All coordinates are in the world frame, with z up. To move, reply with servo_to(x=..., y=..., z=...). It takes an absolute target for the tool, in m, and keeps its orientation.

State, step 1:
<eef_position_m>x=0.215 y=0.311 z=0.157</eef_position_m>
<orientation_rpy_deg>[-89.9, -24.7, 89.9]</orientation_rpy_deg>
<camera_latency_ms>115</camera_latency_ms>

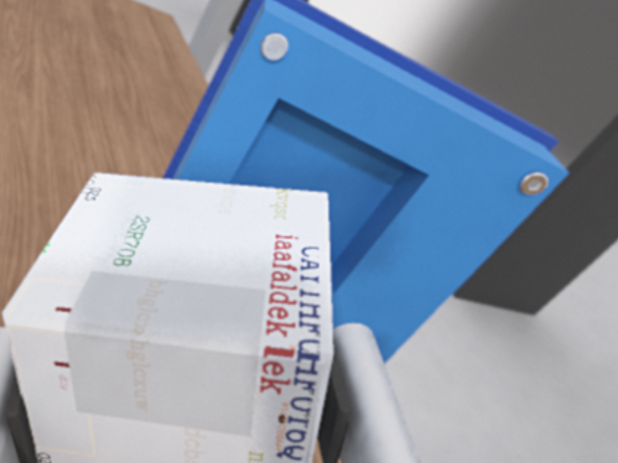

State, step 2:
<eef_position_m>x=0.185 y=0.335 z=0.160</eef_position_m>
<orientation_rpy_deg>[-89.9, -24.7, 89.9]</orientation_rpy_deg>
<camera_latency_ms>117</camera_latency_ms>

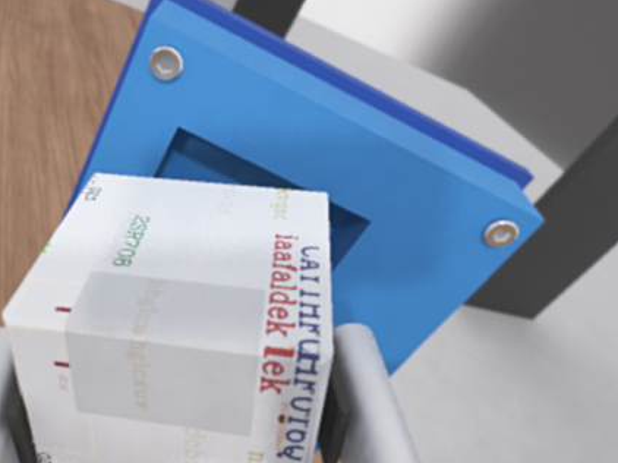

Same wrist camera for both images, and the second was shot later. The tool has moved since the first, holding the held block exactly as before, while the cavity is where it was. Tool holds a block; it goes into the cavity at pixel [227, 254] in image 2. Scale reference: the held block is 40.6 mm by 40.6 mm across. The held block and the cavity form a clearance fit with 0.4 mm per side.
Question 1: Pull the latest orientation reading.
[-89.9, -24.7, 89.9]
